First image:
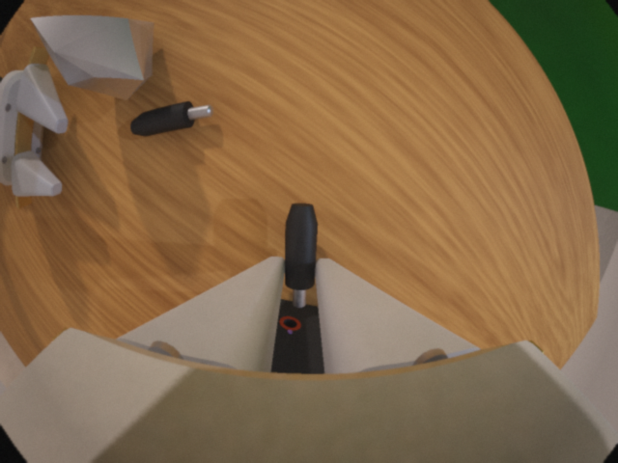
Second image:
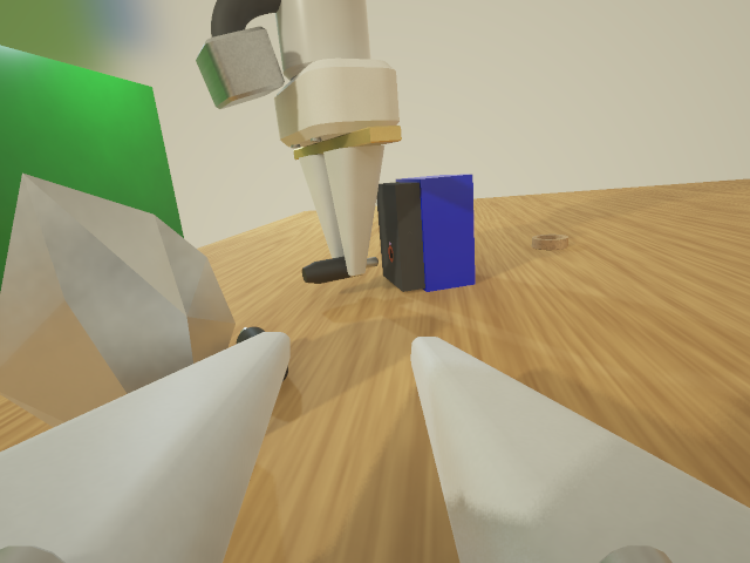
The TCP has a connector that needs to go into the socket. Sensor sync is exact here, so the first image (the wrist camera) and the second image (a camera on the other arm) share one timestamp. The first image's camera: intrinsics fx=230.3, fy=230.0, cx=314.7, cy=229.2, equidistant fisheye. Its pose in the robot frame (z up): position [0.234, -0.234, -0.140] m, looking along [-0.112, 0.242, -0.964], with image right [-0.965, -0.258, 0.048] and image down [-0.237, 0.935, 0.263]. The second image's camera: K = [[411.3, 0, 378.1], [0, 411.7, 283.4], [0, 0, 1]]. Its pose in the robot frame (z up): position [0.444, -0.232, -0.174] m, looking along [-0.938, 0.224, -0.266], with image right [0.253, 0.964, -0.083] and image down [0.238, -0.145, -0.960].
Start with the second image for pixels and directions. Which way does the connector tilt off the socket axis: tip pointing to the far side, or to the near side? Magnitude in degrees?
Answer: far side, 12 degrees
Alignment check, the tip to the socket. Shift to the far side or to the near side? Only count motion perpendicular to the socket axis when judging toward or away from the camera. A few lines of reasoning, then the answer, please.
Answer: The second image: tip at [377, 261], socket at [390, 253]
The first image: tip at [299, 305], socket at [290, 323]
Let g be the gap along the axis, d the offset away from the second image's camera, and s the offset downward in the second image
s ≈ 3.0 mm
In the second image it looks 8.3 mm out along the axis: 0.96 g + 0.26 d = 8.3
In the first image it looks 1.5 mm across the axis (right is positive): 0.95 d - 0.33 s = 1.5
Solving: g = 7.9 mm, d = 2.6 mm
Answer: near side
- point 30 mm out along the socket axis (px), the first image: [307, 261]
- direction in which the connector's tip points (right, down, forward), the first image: [-0.05, 0.97, 0.26]
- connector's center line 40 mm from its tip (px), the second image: [309, 274]
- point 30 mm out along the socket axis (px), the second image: [338, 260]
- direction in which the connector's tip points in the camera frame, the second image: [0.89, -0.20, 0.41]
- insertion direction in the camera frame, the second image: [0.96, -0.15, 0.22]
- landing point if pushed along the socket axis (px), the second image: [390, 259]
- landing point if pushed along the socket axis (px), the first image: [295, 319]
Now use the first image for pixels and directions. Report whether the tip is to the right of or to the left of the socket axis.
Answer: right
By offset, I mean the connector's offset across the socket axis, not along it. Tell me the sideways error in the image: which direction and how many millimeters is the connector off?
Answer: Right, 1.5 mm
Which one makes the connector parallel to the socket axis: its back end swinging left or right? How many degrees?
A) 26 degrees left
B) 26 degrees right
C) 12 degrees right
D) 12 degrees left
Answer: C
